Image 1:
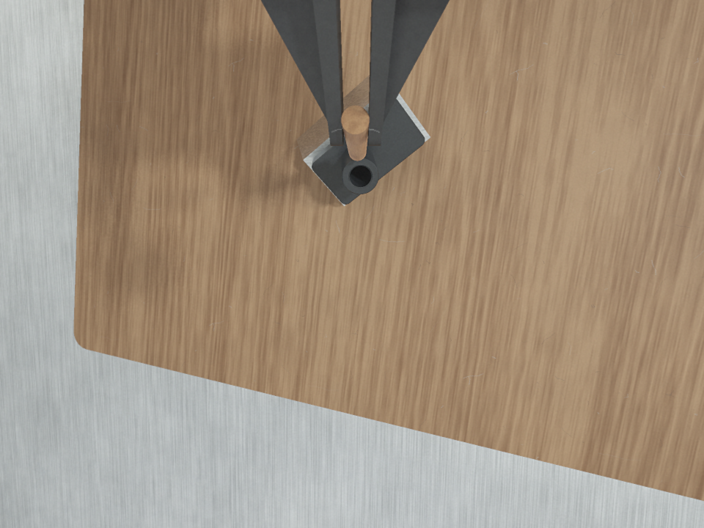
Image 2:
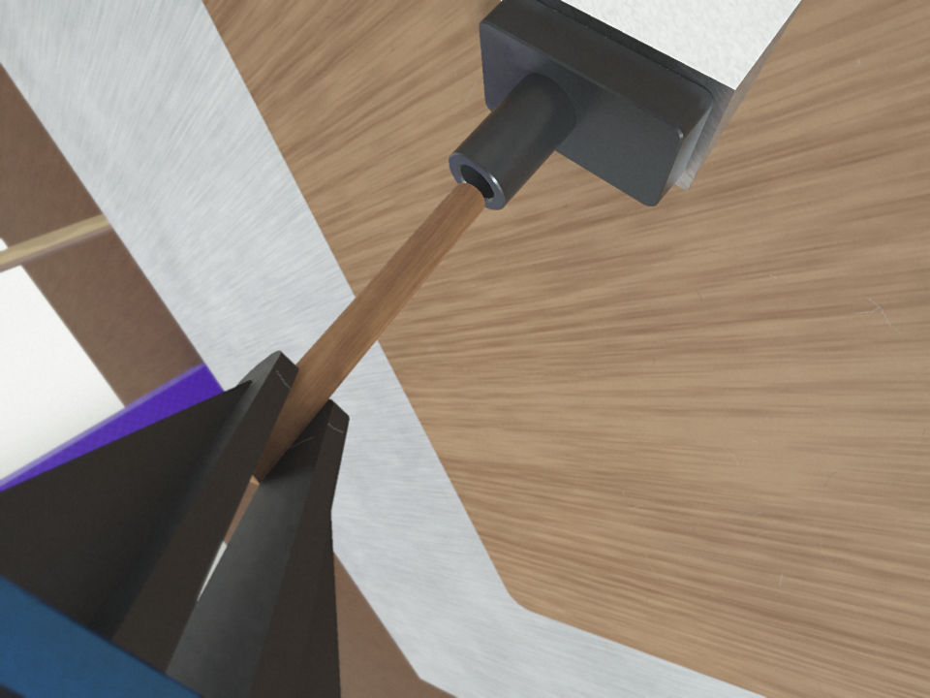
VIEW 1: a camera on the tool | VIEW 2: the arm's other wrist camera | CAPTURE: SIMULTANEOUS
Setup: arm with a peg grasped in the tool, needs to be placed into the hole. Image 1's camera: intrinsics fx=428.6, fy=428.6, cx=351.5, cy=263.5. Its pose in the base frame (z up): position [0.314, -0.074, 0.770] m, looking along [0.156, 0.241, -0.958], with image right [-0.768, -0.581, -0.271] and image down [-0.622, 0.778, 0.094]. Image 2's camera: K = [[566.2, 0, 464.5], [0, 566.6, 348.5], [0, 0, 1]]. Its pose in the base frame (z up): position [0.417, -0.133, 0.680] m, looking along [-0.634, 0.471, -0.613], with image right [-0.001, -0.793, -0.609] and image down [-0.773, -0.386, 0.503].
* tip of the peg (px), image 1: (357,151)
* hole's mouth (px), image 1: (360,176)
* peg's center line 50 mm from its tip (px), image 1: (356,130)
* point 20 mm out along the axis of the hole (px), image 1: (363,191)
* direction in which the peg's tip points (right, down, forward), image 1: [0.02, -0.13, 0.99]
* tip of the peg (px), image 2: (468,198)
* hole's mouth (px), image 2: (475,183)
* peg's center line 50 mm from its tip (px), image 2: (311,382)
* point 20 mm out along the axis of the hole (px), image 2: (417,246)
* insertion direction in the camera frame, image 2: [0.64, -0.74, 0.19]
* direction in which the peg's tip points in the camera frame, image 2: [0.49, -0.71, 0.51]
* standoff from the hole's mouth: 9.2 mm
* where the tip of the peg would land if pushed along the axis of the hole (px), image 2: (497,167)
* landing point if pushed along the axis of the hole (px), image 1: (356,146)

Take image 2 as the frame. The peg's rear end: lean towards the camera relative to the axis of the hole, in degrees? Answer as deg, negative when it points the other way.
20

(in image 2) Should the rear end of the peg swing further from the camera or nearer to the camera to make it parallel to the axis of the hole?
further

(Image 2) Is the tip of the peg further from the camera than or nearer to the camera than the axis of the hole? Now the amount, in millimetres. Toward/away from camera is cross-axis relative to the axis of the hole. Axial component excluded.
nearer, 13.5 mm

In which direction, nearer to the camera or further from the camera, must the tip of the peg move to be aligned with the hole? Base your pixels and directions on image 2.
further

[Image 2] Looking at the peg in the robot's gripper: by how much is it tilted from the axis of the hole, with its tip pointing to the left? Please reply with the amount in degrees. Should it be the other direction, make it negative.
1
